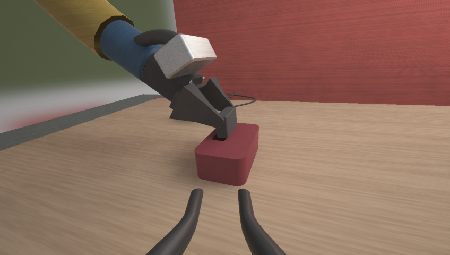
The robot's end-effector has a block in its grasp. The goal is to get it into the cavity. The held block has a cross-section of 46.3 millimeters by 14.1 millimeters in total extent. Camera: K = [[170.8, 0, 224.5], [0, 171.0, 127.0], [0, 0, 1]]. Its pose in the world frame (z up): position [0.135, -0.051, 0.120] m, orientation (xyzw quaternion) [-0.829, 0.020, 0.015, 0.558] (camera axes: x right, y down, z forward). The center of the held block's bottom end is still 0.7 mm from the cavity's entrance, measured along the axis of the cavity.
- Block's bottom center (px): (227, 130)
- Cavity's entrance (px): (224, 132)
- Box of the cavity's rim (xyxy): [211, 124, 236, 141]
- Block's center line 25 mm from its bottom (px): (226, 112)
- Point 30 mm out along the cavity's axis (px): (223, 109)
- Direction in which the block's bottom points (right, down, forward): [0.08, 0.93, 0.35]
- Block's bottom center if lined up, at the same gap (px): (224, 131)
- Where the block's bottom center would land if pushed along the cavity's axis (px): (227, 131)
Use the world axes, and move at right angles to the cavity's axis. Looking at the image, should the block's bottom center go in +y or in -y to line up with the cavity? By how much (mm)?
Unclear from this view: probably between 9.0 mm -y and 4.0 mm +y. I'd look again from closer, or from another side.
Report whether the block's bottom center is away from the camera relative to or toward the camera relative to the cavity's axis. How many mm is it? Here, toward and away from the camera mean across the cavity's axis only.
Unclear from this view: somewhere between 9.0 mm toward and 4.0 mm away. I'd look again from closer, or from another side.
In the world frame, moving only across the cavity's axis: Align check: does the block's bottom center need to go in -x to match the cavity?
Yes
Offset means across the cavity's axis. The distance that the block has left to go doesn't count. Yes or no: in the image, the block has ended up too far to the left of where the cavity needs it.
No
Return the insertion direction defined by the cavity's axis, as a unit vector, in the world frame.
[0.00, 0.00, -1.00]
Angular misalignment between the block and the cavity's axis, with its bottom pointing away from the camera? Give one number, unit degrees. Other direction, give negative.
-1.4
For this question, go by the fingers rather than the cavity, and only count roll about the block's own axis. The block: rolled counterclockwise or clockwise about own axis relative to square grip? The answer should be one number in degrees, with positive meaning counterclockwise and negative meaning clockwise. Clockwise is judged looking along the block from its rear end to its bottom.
0.0
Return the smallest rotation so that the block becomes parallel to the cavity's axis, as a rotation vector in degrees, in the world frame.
[1, 2, 0]
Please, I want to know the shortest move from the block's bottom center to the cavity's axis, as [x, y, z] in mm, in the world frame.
[-4.2, -2.3, 0.0]
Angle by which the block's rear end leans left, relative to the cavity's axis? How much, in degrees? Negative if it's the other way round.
1.8
